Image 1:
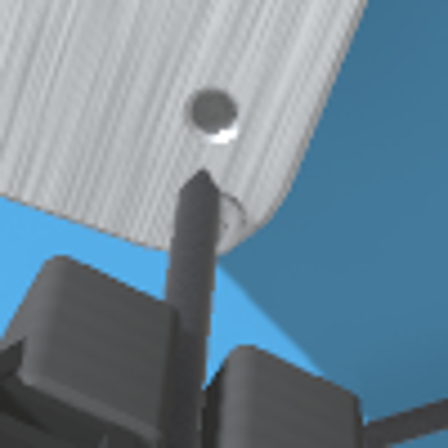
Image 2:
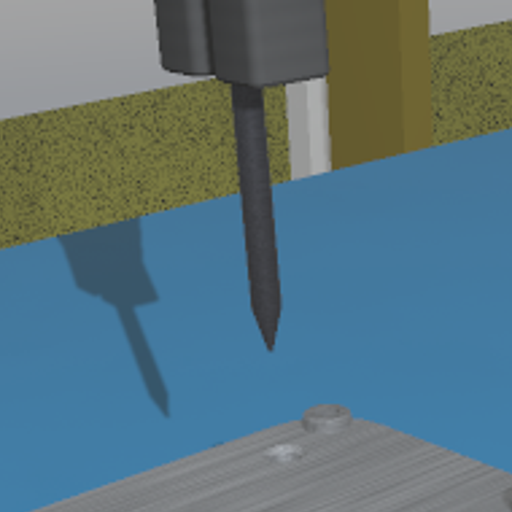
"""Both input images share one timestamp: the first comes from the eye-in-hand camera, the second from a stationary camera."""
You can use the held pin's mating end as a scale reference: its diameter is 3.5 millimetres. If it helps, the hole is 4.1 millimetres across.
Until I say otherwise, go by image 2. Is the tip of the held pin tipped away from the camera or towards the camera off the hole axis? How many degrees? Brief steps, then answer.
If it were straight, the held pin would be seen about 71° from end-on
It's seen about 73° from end-on
Its rear end leans 73 - 71 = 2° away from the camera, so its tip points towards the camera
So: towards, 2 degrees
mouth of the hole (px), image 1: [212, 115]
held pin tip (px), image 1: [203, 169]
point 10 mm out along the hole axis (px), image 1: [202, 163]
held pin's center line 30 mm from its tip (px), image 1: [179, 366]
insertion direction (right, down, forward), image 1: [0.04, -0.44, 0.90]
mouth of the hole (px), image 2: [284, 453]
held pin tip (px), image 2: [270, 351]
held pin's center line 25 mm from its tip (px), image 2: [250, 134]
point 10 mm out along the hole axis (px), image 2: [279, 374]
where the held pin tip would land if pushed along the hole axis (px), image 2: [277, 455]
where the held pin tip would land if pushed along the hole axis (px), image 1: [217, 106]
